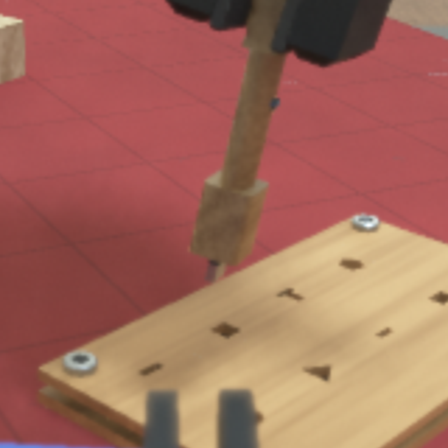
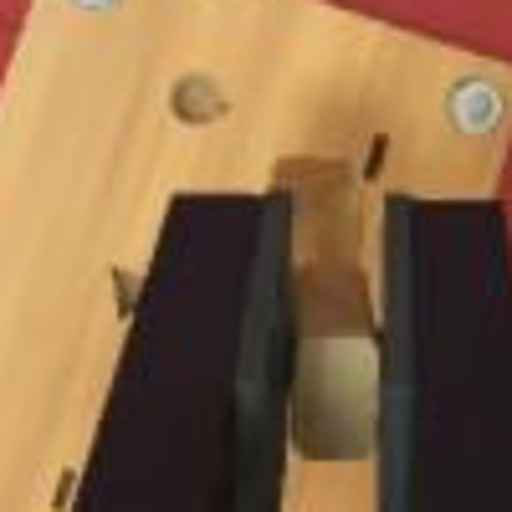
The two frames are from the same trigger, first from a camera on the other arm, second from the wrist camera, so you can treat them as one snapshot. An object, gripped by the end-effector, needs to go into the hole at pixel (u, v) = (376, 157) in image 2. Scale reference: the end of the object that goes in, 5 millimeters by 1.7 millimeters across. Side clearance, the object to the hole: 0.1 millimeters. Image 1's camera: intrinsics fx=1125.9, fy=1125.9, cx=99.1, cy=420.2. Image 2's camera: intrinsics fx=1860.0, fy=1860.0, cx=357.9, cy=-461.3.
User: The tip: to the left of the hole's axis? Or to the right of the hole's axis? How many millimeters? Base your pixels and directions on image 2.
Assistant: left, 11.0 mm
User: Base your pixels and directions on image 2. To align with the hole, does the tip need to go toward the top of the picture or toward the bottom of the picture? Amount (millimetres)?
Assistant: down, 0.8 mm
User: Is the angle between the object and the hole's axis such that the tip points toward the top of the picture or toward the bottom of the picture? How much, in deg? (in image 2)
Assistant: up, 5°
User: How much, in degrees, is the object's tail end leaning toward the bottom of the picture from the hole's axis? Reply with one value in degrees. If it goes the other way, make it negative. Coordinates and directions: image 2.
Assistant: 5
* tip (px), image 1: (214, 277)
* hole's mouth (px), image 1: (150, 369)
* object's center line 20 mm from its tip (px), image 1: (241, 163)
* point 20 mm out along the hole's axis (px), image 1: (155, 269)
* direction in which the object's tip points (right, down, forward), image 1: [-0.16, 0.84, 0.52]
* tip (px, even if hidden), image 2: (311, 190)
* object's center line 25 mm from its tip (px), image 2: (321, 270)
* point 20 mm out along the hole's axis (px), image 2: (412, 191)
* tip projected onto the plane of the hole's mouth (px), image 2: (282, 153)
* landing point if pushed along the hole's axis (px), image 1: (205, 385)
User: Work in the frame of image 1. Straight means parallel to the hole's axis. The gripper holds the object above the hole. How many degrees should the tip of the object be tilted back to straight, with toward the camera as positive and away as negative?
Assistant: -2°
